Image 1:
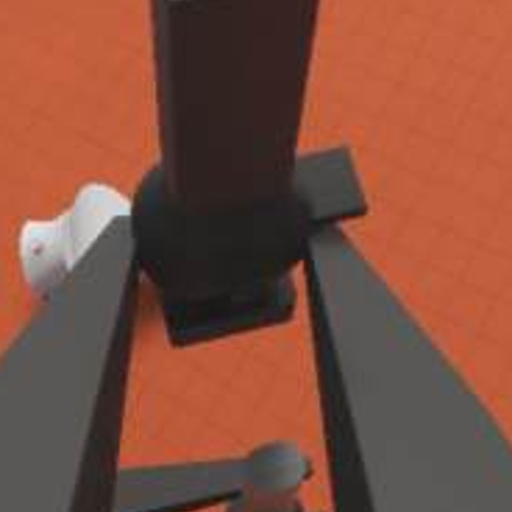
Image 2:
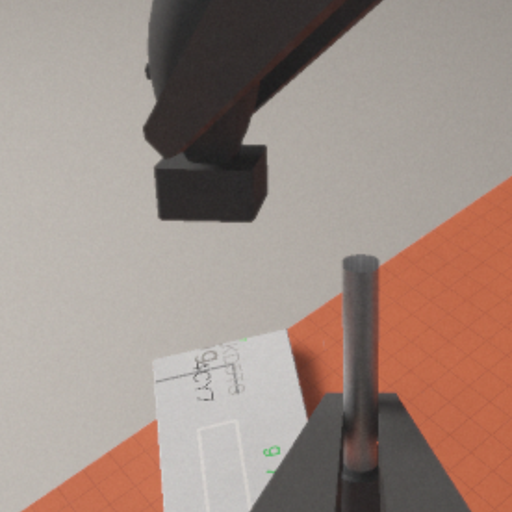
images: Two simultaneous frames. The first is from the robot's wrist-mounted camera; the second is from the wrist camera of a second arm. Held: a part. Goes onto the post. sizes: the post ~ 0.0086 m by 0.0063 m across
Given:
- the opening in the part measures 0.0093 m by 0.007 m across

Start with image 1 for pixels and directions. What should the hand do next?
Move the part 9 mm to the right and 22 mm nearer to the camera. Then slide it straight on.
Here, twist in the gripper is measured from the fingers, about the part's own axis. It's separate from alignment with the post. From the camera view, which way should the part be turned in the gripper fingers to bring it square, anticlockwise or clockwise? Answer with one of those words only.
clockwise
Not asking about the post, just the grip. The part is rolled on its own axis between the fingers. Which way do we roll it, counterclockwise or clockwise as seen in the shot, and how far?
Clockwise, 14°
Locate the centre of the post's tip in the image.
(274, 466)
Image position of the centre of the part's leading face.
(219, 284)
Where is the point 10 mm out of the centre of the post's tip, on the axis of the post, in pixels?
(277, 449)
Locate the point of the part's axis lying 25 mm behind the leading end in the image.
(222, 214)
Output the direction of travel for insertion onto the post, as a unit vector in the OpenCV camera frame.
[0.02, 0.45, 0.89]
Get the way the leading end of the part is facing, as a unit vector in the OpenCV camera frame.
[0.01, 0.44, 0.90]
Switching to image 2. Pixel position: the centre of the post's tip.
(360, 263)
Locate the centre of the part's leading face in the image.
(216, 205)
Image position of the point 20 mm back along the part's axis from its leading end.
(208, 78)
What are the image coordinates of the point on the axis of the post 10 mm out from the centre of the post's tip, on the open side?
(360, 206)
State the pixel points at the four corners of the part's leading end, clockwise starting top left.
(182, 190), (269, 192), (254, 223), (156, 221)
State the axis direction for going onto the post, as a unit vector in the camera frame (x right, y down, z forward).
[0.00, 0.90, 0.43]
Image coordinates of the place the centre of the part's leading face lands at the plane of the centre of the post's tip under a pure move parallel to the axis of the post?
(220, 265)
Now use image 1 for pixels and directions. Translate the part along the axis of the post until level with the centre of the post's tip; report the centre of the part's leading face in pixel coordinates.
(219, 309)
